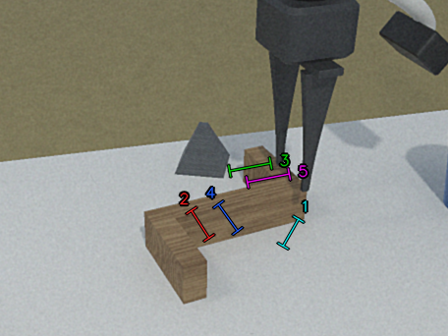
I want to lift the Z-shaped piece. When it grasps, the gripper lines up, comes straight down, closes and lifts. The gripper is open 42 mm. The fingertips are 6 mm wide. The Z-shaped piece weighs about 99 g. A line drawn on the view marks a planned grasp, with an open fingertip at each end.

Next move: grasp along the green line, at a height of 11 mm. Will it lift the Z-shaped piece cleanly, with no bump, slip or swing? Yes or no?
No
